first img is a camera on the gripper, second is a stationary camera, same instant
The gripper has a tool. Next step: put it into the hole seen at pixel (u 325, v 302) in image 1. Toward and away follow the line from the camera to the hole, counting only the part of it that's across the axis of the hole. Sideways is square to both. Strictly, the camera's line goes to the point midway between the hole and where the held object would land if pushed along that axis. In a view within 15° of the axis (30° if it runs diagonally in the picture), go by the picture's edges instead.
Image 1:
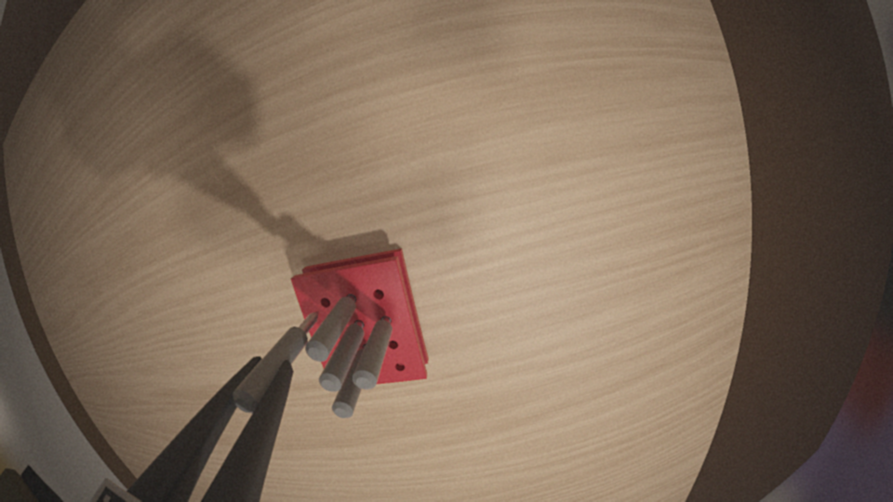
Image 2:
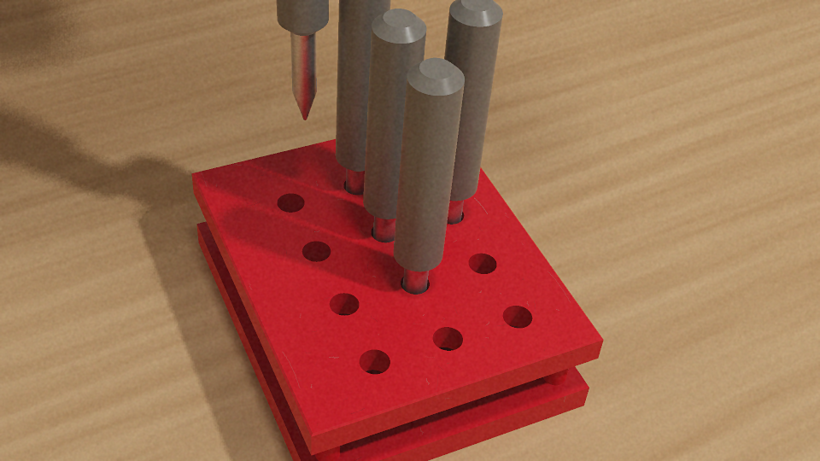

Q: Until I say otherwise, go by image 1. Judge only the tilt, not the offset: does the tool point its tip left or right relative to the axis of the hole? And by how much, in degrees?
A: right, 1°
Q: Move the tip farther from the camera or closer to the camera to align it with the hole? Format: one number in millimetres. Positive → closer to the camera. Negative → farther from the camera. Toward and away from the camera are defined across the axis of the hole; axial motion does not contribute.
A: -6
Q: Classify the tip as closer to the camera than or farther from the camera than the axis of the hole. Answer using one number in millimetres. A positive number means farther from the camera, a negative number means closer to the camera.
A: -6
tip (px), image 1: [318, 311]
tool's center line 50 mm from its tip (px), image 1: [271, 368]
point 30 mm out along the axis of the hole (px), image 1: [305, 327]
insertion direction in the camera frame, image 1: [0.00, -0.26, 0.97]
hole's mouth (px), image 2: [290, 202]
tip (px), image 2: [305, 119]
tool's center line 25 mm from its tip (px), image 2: [303, 20]
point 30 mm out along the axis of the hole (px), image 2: [289, 96]
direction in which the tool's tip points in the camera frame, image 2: [-0.05, 0.70, 0.71]
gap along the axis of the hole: 20 mm
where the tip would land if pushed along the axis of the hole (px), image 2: [305, 187]
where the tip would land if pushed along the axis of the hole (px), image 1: [331, 295]
